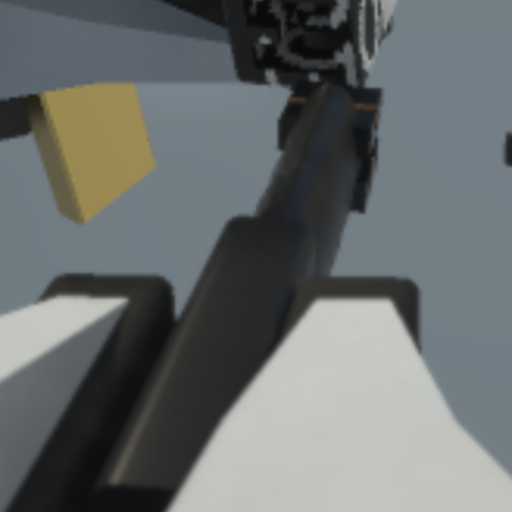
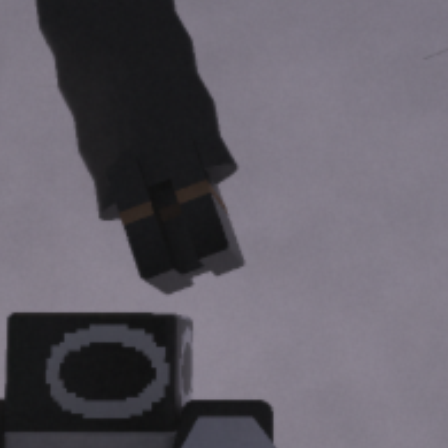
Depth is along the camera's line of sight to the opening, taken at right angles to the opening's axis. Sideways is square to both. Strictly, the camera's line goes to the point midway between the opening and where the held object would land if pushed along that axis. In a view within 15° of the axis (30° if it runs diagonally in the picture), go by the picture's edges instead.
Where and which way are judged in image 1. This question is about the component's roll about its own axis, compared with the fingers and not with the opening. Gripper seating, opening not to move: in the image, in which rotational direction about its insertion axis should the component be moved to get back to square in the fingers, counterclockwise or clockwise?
Counterclockwise
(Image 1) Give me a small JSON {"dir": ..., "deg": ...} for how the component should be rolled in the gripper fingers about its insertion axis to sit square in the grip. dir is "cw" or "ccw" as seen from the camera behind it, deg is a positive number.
{"dir": "ccw", "deg": 5.7}
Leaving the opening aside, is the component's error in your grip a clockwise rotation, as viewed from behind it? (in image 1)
Yes
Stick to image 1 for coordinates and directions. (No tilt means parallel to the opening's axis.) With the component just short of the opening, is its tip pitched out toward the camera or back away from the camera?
Back away from the camera
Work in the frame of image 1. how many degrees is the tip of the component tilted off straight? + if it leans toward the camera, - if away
-21.9°
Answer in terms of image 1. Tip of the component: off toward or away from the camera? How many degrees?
Away, 21.9°
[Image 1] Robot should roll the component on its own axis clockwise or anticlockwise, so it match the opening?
anticlockwise
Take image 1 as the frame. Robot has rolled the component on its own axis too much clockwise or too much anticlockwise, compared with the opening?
clockwise
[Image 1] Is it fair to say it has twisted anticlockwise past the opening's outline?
No
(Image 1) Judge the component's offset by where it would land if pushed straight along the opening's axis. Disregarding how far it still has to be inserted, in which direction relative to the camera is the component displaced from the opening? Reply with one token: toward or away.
away
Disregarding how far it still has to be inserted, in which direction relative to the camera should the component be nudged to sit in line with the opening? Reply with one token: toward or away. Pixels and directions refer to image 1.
toward
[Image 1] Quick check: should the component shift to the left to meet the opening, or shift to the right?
It should shift to the left.
